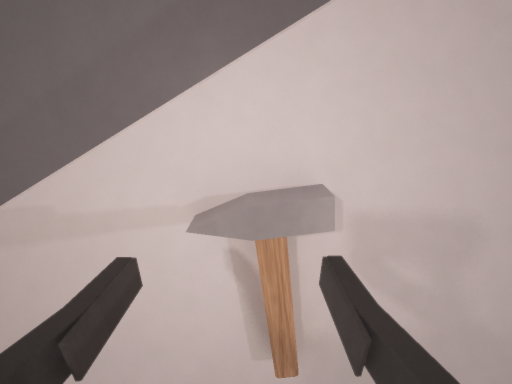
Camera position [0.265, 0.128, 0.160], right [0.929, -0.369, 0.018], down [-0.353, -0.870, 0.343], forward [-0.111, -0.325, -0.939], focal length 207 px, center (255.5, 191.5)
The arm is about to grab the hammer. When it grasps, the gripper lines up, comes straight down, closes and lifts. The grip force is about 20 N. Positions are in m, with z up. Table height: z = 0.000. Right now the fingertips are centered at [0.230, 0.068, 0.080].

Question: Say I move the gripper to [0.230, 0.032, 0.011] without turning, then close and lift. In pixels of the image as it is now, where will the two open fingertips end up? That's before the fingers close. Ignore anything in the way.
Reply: [205, 246] and [306, 245]

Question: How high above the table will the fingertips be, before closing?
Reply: 0.011 m

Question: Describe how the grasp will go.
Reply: It's held firmly, and lifts cleanly.

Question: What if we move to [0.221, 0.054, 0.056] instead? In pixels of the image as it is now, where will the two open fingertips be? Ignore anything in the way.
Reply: [159, 265] and [299, 264]
